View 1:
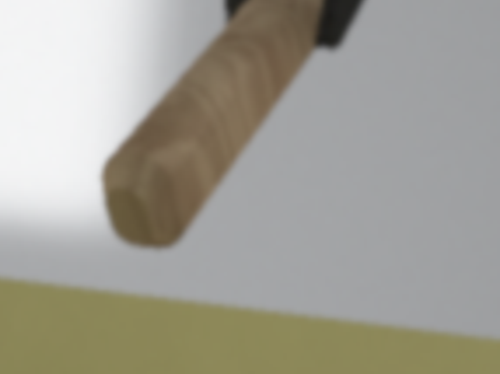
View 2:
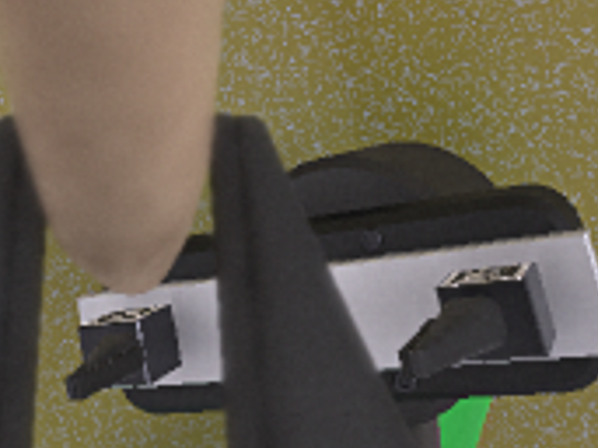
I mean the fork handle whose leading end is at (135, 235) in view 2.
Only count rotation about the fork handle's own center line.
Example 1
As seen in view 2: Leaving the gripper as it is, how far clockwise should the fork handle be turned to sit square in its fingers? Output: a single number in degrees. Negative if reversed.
-17
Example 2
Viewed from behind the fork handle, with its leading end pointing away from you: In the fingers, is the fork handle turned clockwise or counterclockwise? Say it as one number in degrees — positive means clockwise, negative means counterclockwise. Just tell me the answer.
17
